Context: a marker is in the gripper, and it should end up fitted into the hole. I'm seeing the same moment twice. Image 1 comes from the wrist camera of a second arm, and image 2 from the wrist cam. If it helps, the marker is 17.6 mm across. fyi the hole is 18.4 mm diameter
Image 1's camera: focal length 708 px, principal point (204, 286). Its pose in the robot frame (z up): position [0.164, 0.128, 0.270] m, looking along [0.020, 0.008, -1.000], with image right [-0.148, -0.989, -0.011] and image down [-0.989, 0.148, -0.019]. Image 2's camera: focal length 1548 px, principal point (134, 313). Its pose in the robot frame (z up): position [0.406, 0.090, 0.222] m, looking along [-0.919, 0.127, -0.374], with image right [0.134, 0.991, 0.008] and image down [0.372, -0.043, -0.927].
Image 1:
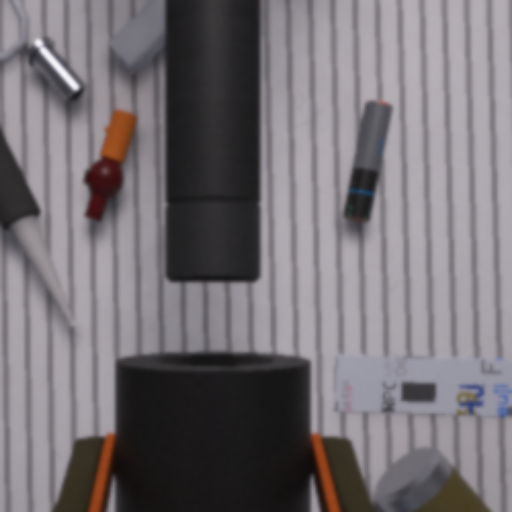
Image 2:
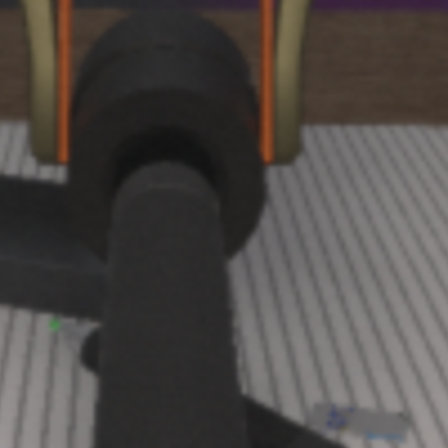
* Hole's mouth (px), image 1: (212, 359)
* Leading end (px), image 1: (212, 282)
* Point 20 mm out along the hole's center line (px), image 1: (212, 249)
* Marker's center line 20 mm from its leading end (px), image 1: (212, 172)
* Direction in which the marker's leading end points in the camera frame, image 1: [0.00, 1.00, -0.01]
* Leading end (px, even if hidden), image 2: (166, 212)
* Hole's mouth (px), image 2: (165, 187)
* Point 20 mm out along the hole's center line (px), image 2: (166, 223)
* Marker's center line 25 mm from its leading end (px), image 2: (166, 262)
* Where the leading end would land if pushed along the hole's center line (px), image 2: (165, 187)
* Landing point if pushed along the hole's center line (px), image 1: (212, 359)
